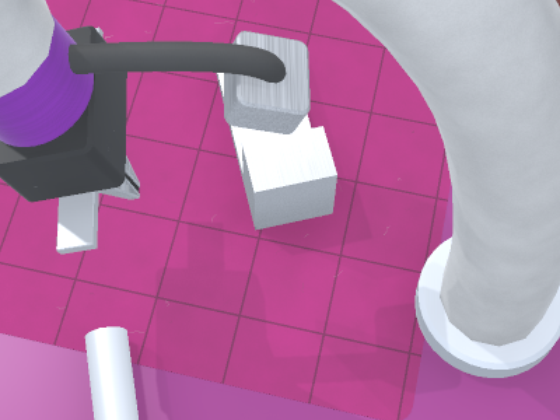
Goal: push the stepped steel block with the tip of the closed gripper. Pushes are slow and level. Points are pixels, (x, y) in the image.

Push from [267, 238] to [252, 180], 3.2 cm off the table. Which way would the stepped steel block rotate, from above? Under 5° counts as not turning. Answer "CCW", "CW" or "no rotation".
CW
